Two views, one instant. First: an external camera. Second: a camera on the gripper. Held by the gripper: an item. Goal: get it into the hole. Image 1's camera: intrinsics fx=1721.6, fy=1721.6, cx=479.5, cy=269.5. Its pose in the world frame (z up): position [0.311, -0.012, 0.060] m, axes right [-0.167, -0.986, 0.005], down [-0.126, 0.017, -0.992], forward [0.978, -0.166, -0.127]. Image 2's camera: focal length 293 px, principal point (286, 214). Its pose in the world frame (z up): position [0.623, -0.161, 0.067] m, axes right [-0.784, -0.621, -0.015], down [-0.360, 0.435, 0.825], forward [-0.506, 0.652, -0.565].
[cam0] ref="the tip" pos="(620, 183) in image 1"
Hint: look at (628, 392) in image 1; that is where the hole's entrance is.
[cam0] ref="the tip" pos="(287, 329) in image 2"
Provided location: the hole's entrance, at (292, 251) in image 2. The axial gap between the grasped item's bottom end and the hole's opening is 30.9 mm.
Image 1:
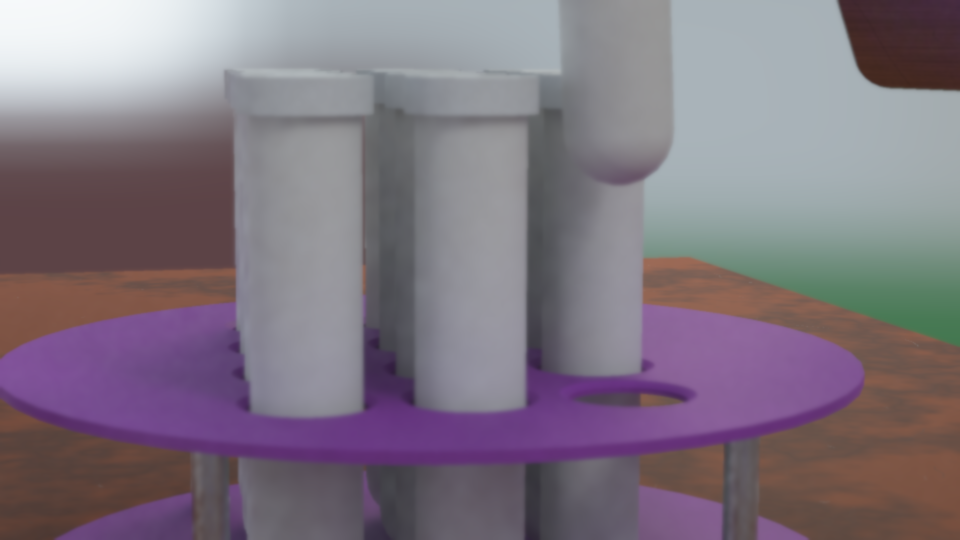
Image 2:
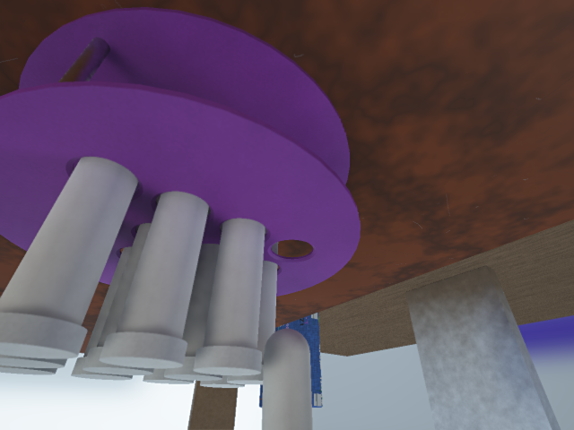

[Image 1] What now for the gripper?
Swing the item's rear end 3° right and 5° away from the camera, pivoting on its tip. Move the item 0.002 m right and 0.001 m towards the camera. Then push it straight in.
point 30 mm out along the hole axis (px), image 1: (631, 190)
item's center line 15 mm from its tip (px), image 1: (617, 81)
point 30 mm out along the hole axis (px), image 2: (291, 326)
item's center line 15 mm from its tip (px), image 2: (287, 376)
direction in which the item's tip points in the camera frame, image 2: [0.00, -0.88, 0.48]
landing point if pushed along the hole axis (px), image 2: (288, 252)
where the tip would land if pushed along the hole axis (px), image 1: (617, 391)
